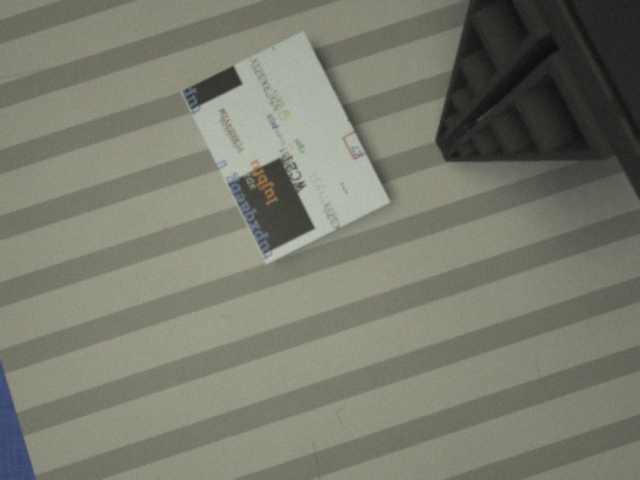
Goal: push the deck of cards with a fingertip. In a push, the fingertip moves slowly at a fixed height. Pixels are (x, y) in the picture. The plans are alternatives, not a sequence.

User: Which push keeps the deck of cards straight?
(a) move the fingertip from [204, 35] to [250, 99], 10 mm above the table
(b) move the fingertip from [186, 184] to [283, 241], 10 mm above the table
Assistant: (a)
